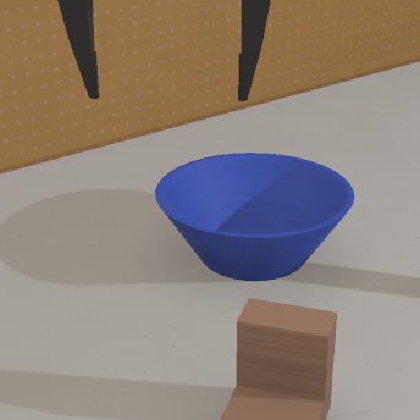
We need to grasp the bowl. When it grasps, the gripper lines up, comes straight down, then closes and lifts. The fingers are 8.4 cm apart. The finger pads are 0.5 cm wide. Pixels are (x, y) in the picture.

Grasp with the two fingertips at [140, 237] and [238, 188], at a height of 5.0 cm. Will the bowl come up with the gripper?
No.
